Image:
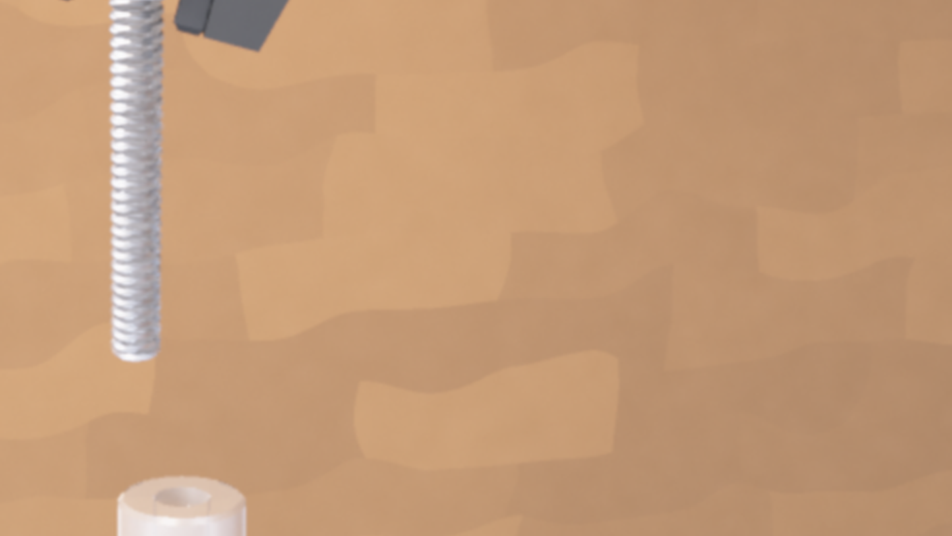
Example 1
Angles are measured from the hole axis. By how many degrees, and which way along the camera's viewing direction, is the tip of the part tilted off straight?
16° away from the camera
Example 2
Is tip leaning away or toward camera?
away
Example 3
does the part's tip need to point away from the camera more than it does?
no
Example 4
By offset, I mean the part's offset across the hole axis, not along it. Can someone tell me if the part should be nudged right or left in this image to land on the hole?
It should be nudged right.
